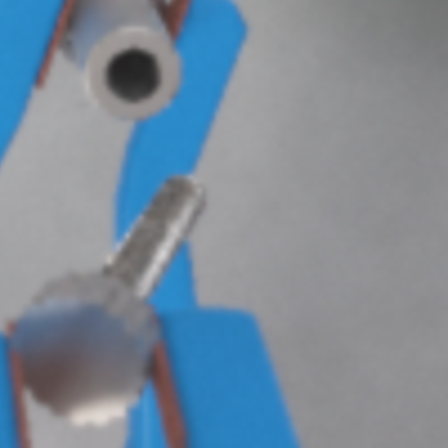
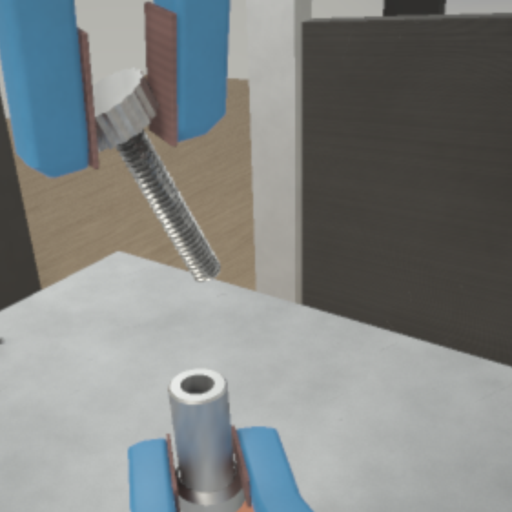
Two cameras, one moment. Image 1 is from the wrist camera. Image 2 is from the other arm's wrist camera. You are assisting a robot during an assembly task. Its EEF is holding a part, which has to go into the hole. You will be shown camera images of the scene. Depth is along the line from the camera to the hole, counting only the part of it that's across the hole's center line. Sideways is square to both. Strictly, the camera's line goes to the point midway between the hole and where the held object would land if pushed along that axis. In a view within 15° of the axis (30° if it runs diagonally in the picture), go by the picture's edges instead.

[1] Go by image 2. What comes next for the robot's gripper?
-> Tilt the part's rear end 20° to the right and 13° further from the camera, pivoting on its tip. Shift the part 3.1 mm to the left and 3.0 mm further from the camera. Then push it straight in.
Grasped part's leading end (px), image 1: (183, 195)
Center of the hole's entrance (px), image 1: (133, 75)
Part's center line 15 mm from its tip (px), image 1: (131, 276)
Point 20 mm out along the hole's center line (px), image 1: (164, 149)
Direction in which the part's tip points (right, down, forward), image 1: [0.40, -0.34, 0.85]
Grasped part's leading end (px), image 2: (207, 272)
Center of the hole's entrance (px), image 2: (197, 384)
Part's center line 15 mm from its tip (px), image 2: (157, 186)
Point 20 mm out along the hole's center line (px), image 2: (184, 265)
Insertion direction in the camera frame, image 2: [0.15, 0.86, 0.49]
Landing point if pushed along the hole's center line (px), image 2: (219, 394)
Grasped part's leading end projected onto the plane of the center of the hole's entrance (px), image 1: (150, 115)
